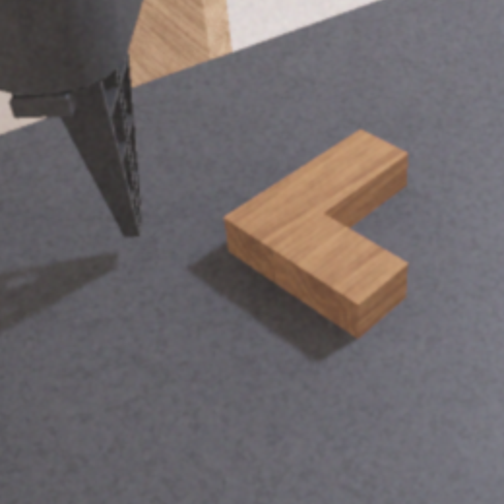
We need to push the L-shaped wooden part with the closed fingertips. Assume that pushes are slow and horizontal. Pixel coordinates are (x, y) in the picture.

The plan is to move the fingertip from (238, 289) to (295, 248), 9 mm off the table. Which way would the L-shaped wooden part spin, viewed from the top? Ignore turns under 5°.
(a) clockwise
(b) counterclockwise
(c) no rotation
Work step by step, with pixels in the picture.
In the picture, it goes mostly right.
The center of mass is at (327, 224).
The push's line passes through the center of mass.
Pushing right, through the center of mass, slides it with almost no turn.
Answer: c
